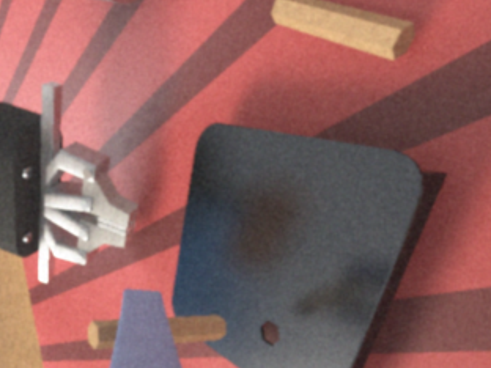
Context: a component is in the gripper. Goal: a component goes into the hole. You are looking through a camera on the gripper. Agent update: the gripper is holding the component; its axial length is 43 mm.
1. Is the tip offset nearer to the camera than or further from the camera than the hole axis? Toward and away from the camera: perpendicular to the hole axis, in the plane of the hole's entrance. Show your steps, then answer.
Tip at (219, 327), hole at (269, 333)
Gap along the axis ≈ 19.9 mm
Pushed straight in, it lands at (263, 317)
Its miss has a component of 2.6 px further from the camera
Scale that way ≈ 2.26 px/mm
Offset = 2.6 / 2.26 = 1.2 mm
Final answer: Further
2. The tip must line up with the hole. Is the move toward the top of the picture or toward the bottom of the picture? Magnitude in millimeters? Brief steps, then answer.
Tip at (219, 327), hole at (269, 333)
Gap along the axis ≈ 19.9 mm
Pushed straight in, it lands at (263, 317)
Its miss has a component of 16.7 px toward the top of the picture
Scale that way ≈ 2.98 px/mm
Offset = 16.7 / 2.98 = 5.6 mm
Final answer: 5.6 mm down
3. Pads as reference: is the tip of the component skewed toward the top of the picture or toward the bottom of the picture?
Down
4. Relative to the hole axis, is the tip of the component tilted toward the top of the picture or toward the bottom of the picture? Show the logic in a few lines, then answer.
Tip at (219, 327)
30 mm back along its center line: (135, 332)
If it were straight, that would be at (138, 345)
The difference has a component of 13.5 px toward the top of the picture
At about 3.58 px/mm, that's 13.5 / 3.58 = 3.8 mm
Its rear end leans asin(3.8 / 30) = 7° that way, so its tip points toward the bottom of the picture
Final answer: Down
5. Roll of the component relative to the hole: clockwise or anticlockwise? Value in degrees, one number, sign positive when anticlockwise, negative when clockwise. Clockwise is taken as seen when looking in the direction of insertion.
0
